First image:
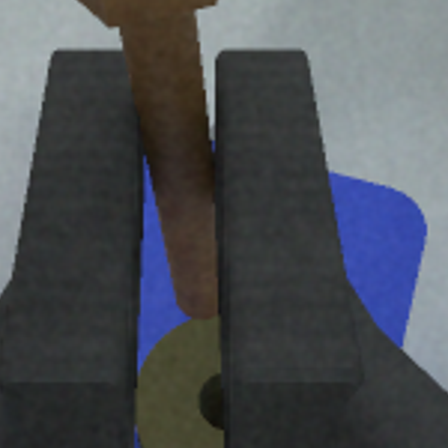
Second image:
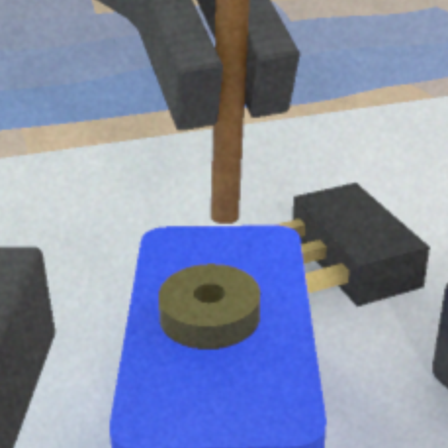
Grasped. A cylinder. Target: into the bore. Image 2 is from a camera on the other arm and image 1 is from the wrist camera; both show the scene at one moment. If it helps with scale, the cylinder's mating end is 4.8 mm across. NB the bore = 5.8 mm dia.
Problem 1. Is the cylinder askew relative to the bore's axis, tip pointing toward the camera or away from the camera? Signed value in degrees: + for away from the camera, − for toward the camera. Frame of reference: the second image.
-1.8
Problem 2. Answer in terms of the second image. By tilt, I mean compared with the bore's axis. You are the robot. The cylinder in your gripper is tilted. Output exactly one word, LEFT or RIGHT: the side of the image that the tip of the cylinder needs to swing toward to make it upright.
RIGHT
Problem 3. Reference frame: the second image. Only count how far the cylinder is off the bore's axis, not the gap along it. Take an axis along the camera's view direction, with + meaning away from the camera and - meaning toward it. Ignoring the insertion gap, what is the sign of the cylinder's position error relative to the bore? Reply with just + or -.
-
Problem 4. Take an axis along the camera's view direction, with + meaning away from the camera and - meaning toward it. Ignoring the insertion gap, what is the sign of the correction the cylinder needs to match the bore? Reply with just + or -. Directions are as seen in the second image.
+
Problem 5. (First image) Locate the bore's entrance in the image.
(227, 400)
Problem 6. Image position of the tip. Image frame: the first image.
(202, 293)
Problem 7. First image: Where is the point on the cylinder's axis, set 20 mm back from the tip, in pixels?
(183, 180)
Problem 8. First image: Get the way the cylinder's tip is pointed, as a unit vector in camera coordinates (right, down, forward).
[0.09, 0.62, 0.78]
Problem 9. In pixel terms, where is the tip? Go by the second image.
(224, 217)
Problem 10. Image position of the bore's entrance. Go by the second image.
(209, 293)
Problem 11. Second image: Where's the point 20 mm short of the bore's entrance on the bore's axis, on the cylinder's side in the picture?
(206, 196)
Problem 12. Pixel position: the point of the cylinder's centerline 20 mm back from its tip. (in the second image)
(229, 103)
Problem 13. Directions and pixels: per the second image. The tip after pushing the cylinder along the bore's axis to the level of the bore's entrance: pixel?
(226, 300)
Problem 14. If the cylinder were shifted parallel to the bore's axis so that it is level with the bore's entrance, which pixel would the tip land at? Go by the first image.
(205, 370)
